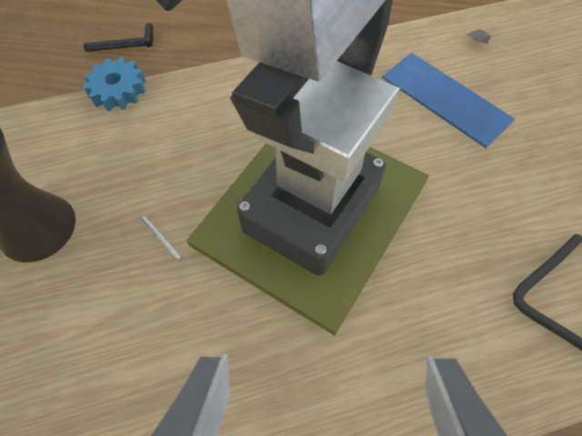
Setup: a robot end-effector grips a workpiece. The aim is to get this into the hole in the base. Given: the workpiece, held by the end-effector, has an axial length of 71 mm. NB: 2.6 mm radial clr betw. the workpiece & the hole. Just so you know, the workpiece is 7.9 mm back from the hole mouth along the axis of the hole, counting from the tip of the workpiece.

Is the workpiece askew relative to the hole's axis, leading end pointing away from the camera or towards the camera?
towards
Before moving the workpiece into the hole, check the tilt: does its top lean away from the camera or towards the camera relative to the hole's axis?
away
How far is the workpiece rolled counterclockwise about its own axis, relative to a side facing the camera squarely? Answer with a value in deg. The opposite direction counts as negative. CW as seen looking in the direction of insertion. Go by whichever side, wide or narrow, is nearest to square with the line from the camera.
-25.8
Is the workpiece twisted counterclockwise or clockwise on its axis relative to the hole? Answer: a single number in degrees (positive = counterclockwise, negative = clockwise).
+0.2
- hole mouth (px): [318, 185]
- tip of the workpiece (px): [319, 178]
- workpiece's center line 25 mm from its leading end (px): [321, 153]
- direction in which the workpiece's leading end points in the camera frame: [-0.01, 0.51, 0.86]
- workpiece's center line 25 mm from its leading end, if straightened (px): [321, 155]
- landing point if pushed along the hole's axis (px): [318, 184]
